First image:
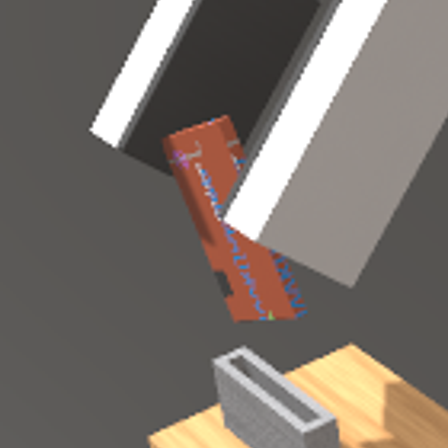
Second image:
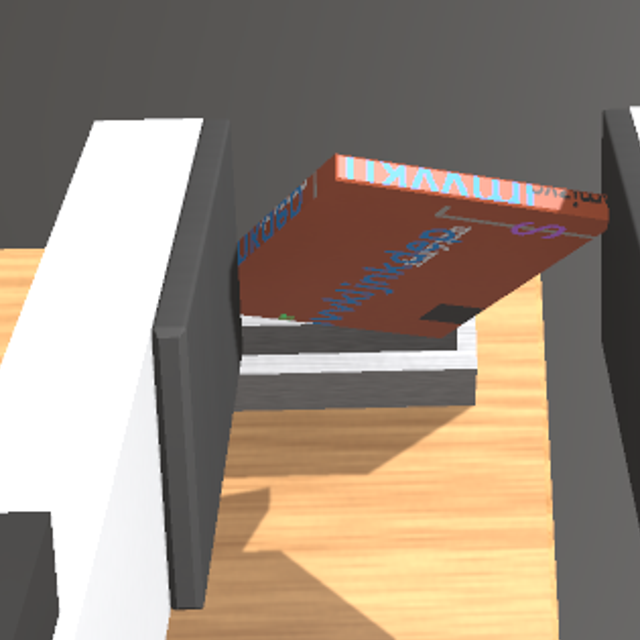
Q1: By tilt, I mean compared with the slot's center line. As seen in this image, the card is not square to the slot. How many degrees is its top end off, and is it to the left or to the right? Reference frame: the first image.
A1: 13 degrees, to the left
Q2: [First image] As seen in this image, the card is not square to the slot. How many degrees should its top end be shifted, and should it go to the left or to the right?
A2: 13 degrees, to the right
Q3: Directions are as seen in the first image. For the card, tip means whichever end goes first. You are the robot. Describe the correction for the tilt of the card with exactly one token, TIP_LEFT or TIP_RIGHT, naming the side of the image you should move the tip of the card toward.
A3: TIP_LEFT
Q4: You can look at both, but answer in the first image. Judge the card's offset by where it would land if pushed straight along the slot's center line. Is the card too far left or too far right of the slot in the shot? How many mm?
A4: Right, 1.3 mm
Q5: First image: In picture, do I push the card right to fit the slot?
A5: No
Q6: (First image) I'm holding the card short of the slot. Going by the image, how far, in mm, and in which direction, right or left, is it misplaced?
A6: 1.3 mm, right
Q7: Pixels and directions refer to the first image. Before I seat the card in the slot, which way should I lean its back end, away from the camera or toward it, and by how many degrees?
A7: Toward the camera, by 23 degrees.
